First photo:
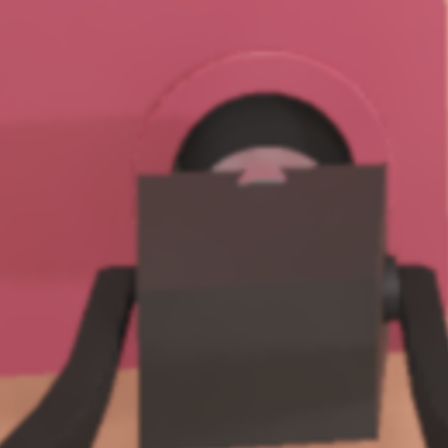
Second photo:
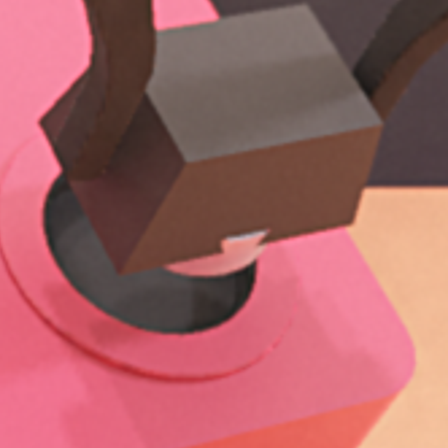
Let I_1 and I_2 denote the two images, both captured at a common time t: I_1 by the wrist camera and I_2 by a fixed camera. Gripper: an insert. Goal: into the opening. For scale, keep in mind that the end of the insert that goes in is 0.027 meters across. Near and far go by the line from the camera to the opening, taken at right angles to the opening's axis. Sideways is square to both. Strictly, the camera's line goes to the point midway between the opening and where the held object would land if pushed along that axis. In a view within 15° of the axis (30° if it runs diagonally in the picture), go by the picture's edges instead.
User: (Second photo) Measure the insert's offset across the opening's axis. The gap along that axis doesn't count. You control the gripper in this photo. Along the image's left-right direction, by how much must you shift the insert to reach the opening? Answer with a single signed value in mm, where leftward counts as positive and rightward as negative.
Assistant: +1 mm

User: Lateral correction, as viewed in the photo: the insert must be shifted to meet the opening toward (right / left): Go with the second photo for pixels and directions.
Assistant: Left
